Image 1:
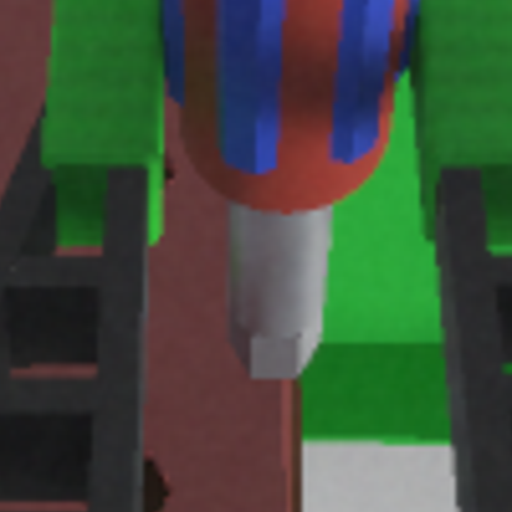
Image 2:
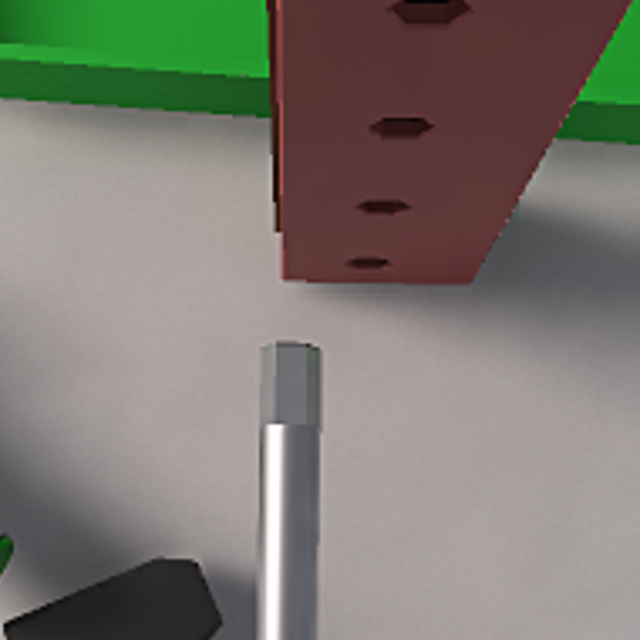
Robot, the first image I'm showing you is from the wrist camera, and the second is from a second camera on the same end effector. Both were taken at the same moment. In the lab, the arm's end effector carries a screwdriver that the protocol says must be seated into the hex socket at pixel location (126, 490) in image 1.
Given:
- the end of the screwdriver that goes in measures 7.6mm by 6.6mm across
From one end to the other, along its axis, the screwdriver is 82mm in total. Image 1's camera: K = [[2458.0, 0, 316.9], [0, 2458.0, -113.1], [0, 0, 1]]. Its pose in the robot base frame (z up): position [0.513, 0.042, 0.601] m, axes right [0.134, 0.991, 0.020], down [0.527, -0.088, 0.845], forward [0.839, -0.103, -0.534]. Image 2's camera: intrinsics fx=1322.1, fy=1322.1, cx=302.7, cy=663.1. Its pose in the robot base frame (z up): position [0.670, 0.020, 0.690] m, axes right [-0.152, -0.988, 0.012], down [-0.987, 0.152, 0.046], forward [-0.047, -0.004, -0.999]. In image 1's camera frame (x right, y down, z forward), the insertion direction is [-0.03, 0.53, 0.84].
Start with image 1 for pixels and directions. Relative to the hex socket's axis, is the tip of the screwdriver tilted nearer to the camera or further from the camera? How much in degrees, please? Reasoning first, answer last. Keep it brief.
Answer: If it were straight, the screwdriver would be seen about 22° from end-on
It's seen about 22° from end-on
Its rear end leans 22 - 22 = 0°
=> 0 degrees

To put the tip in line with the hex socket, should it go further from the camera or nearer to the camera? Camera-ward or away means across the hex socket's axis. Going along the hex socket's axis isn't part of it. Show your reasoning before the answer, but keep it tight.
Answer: Image 1: tip at (274, 341), hex socket at (126, 490)
Image 2: tip at (291, 347), hex socket at (401, 129)
Let g be the gap along the axis, d the offset away from image 1's camera, and s the offset to the right in image 1
s ≈ 13.0 mm
In image 1 it looks 10.4 mm out along the axis: 0.32 g + 0.94 d - 0.08 s = 10.4
In image 2 it looks 24.9 mm out along the axis: 0.94 g + 0.33 d - 0.02 s = 24.9
Solving: g = 25.5 mm, d = 3.5 mm
=> nearer
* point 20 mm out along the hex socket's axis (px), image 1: (118, 411)
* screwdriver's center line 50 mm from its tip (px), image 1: (287, 49)
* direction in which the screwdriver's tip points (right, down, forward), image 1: [-0.03, 0.53, 0.84]
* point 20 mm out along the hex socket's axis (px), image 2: (398, 297)
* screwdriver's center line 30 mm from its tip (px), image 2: (287, 589)
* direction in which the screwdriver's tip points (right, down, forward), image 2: [0.01, -1.00, -0.05]
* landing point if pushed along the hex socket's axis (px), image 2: (294, 138)
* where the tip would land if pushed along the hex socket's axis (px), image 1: (269, 447)

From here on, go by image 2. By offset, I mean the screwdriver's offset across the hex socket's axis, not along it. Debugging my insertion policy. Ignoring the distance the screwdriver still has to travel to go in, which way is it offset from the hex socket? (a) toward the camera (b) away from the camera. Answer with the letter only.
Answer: b

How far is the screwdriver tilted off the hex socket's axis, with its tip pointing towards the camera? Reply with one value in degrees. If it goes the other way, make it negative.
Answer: 0

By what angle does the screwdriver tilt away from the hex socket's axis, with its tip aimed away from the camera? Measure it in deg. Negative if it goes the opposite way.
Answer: 0
